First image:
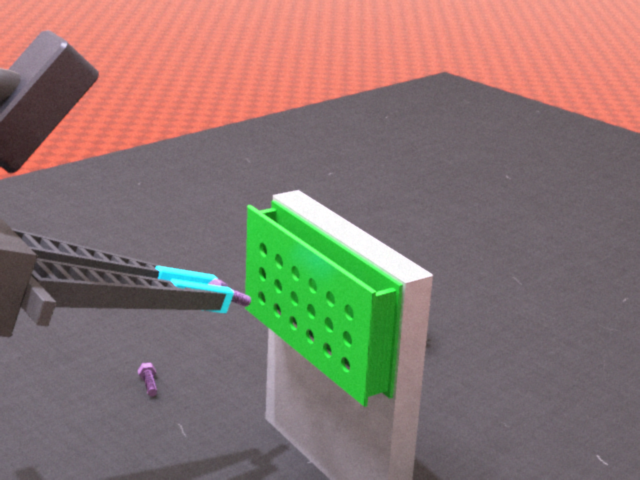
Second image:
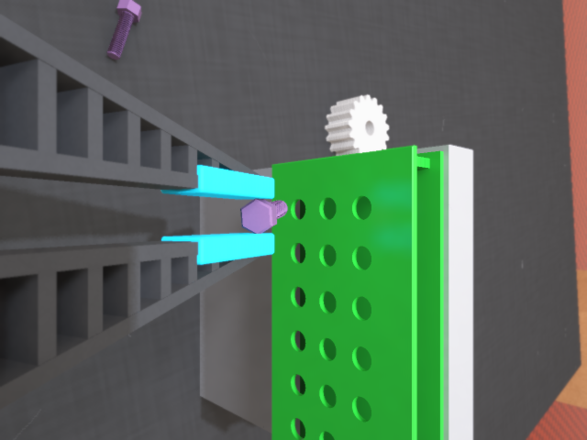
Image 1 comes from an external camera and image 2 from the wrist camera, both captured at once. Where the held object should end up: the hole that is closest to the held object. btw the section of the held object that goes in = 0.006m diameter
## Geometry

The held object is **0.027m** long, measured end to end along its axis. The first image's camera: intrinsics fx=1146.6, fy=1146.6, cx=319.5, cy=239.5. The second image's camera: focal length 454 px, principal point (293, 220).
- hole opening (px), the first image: (261, 297)
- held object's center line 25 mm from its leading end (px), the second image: (257, 216)
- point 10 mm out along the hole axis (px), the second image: (277, 209)
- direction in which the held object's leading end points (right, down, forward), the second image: [0.22, -0.12, 0.97]
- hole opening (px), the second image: (298, 209)
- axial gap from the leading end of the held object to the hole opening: 9 mm
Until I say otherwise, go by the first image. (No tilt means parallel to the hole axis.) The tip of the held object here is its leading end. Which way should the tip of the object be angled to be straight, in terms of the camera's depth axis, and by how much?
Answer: Toward the camera, 25.2°
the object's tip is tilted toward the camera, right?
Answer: no
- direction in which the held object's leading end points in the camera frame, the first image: [0.59, 0.30, 0.75]
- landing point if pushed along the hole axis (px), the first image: (261, 297)
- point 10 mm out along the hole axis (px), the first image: (245, 302)
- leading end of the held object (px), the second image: (279, 208)
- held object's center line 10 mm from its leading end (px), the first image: (234, 296)
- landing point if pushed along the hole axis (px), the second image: (298, 208)
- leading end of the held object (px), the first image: (247, 301)
